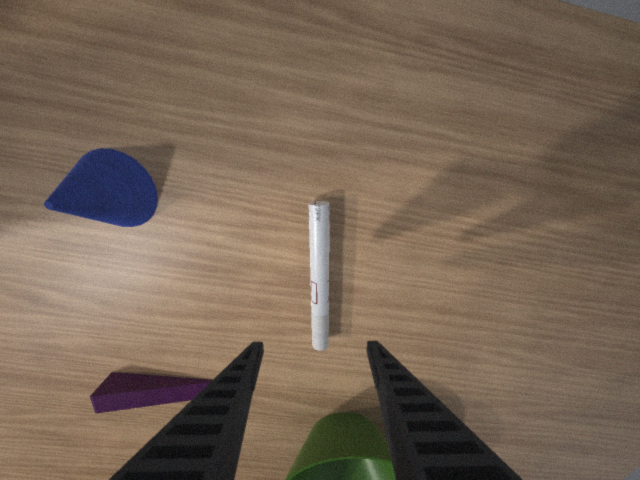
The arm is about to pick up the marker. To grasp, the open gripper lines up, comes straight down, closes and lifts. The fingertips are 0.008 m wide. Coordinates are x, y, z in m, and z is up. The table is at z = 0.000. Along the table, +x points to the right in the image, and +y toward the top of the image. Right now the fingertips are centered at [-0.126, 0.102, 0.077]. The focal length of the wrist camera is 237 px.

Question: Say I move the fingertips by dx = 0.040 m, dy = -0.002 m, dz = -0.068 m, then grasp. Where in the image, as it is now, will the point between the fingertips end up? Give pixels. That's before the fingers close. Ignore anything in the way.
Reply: [360, 286]

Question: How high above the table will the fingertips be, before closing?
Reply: 0.009 m

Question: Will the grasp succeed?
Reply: No.

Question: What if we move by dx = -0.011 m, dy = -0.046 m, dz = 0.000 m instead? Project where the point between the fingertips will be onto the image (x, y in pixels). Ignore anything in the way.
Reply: [299, 398]

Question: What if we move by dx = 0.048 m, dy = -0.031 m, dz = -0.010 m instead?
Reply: [385, 367]

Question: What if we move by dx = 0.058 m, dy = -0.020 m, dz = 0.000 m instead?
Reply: [407, 368]

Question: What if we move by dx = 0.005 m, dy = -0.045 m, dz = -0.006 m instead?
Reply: [323, 388]

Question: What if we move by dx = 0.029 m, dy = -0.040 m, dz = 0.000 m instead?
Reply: [359, 390]

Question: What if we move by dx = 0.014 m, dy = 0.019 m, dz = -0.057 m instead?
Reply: [333, 270]

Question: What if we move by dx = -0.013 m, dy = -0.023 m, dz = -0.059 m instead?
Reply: [300, 313]

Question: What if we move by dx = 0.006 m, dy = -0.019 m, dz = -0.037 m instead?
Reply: [322, 327]
